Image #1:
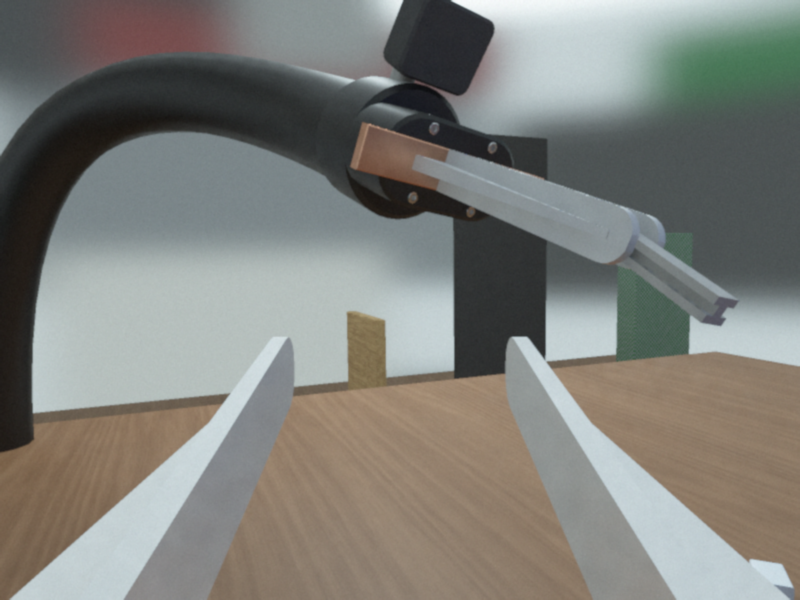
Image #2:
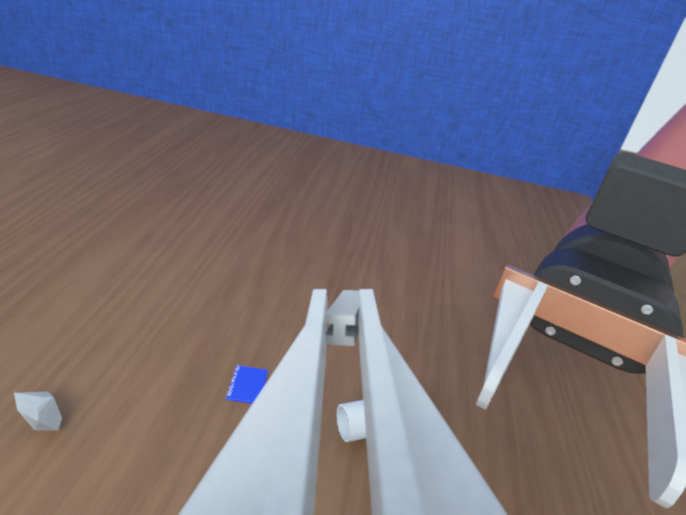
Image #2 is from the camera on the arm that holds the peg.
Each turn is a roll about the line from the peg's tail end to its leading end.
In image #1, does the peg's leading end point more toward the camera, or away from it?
Toward
